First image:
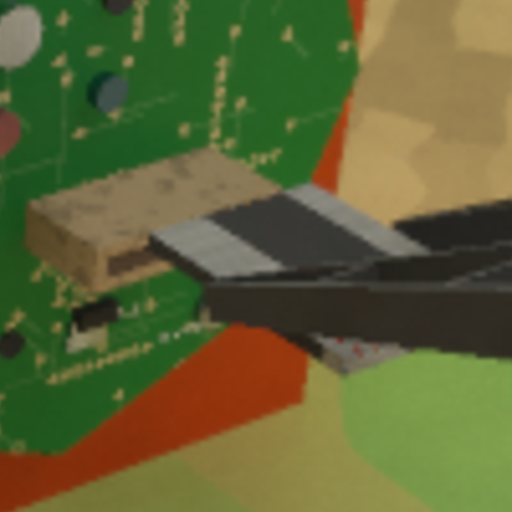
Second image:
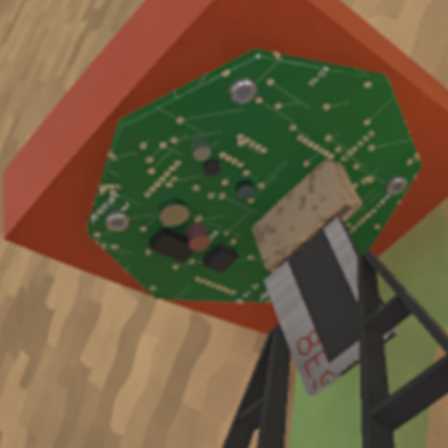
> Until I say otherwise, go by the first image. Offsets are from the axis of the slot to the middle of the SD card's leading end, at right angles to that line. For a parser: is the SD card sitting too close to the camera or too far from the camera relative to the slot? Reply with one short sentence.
It is too close to the camera.

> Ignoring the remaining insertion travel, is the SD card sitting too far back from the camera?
No.

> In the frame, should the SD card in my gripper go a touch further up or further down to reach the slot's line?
down
